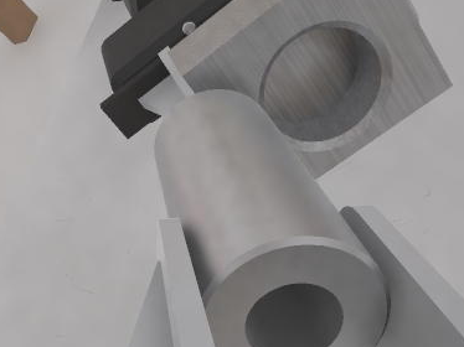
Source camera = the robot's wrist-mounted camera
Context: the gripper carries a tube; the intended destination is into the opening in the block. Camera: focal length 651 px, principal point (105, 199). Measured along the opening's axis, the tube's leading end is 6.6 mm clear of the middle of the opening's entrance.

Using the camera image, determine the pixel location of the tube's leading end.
(214, 147)
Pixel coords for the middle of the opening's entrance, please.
(325, 89)
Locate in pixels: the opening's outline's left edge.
(266, 90)
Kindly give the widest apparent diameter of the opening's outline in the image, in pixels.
128
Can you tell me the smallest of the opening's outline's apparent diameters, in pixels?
105
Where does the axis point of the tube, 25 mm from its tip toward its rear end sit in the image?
(233, 190)
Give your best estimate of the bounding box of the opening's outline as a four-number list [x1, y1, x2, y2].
[266, 28, 384, 144]
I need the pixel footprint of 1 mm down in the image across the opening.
3.8
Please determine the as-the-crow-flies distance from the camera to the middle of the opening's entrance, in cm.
17.9 cm
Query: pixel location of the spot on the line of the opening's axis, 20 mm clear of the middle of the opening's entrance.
(358, 116)
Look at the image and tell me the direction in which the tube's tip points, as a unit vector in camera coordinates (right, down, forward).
[-0.02, -0.45, 0.89]
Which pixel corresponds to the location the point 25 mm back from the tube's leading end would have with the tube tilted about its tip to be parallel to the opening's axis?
(239, 191)
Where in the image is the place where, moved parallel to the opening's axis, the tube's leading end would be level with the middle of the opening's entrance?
(208, 137)
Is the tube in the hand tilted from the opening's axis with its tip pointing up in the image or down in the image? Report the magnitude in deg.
1 degree down
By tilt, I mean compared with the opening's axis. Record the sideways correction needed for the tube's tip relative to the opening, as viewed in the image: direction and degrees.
Left, 3°
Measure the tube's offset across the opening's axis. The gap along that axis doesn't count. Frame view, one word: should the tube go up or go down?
up
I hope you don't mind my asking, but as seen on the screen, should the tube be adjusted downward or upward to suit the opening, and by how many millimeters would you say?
Upward, 12.4 mm
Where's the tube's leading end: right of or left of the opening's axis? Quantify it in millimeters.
29.7 mm left
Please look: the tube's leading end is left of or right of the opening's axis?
left
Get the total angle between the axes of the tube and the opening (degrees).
3
